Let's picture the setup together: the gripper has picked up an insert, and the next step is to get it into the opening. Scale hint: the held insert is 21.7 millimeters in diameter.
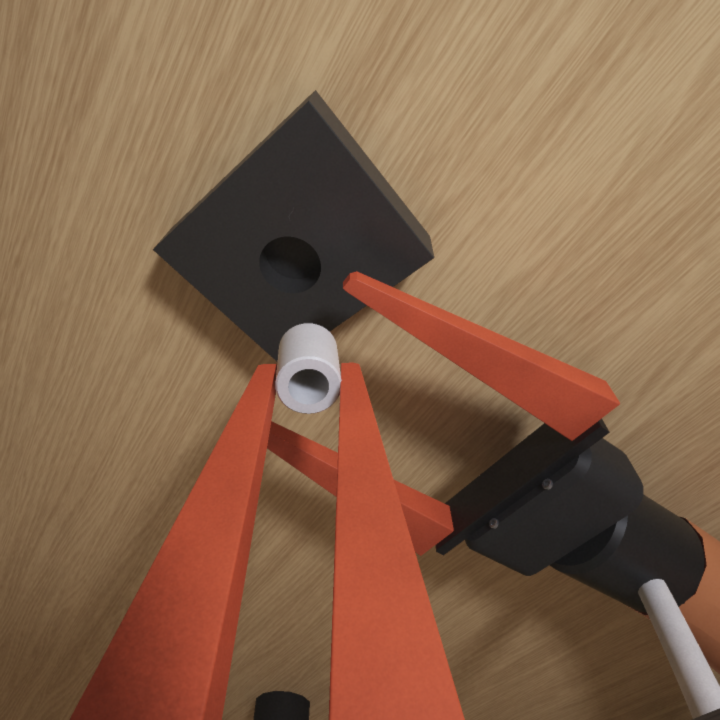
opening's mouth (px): (290, 265)
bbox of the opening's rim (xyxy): [259, 236, 320, 293]
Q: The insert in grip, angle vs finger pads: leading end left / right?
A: left
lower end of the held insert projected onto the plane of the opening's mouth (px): (317, 300)
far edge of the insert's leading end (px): (301, 375)
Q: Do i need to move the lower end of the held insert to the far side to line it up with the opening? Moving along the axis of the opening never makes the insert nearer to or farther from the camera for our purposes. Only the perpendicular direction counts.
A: no
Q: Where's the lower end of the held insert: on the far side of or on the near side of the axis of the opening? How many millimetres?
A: far side, 12.4 mm
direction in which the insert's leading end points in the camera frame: [-0.10, -0.45, 0.89]
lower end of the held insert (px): (308, 350)
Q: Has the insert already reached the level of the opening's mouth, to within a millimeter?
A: no
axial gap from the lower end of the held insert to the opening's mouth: 38.4 mm
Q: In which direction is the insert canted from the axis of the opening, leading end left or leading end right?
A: left
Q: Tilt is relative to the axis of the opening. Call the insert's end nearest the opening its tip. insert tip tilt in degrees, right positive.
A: -4
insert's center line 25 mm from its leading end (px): (308, 382)
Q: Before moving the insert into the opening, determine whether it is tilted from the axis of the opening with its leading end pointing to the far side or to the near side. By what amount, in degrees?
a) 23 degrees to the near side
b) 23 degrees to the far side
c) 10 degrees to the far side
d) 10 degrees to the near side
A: c
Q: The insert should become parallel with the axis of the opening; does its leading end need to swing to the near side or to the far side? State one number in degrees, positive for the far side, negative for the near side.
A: -10
